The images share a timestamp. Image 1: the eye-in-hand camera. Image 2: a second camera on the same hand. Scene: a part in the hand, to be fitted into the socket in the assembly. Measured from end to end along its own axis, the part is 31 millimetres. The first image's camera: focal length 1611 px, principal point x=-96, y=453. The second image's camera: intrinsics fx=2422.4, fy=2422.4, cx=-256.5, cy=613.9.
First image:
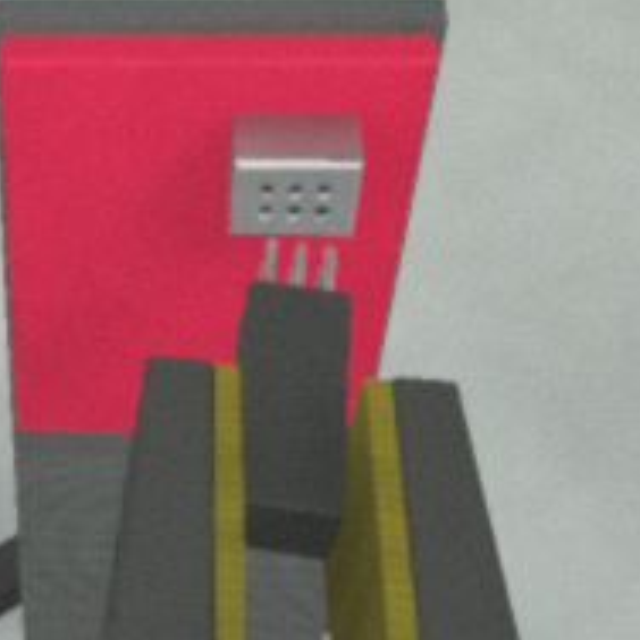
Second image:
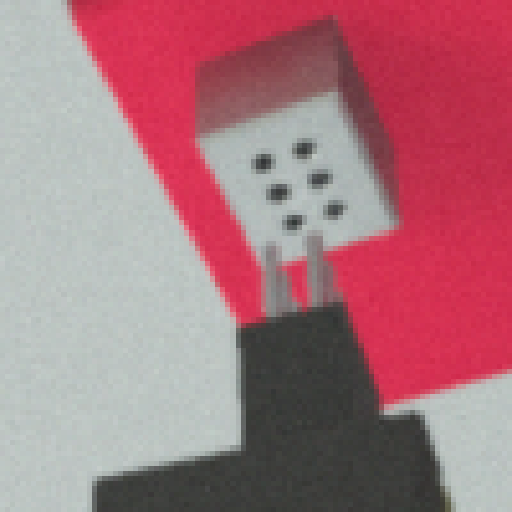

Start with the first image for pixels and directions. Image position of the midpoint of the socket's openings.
x=294, y=201
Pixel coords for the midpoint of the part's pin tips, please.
x=297, y=257
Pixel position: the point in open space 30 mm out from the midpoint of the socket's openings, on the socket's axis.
x=308, y=448
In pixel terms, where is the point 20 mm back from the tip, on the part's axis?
x=285, y=422
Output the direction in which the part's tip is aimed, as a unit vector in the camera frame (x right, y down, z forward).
[0.20, -0.75, 0.63]
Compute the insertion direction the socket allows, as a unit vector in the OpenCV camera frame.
[0.12, -0.76, 0.64]
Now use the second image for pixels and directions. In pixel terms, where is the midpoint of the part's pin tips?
x=303, y=272
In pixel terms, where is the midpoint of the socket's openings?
x=299, y=187
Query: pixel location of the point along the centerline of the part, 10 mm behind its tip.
x=312, y=403
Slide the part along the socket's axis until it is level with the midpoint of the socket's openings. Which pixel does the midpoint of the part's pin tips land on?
x=299, y=187
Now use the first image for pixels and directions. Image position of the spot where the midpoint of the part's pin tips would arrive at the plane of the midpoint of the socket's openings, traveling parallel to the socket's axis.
x=294, y=201
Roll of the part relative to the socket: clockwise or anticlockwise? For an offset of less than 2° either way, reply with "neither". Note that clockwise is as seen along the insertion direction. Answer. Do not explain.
clockwise
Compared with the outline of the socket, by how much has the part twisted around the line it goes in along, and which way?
Clockwise, 5°.
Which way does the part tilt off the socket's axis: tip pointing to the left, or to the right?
right
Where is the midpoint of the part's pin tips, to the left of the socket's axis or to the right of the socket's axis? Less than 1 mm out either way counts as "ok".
ok
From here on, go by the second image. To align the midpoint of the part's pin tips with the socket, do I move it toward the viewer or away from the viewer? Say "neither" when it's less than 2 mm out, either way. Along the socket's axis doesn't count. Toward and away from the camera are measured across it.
neither
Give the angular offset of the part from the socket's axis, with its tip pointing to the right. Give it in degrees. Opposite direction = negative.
-1
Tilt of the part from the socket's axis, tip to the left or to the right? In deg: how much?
left, 1°
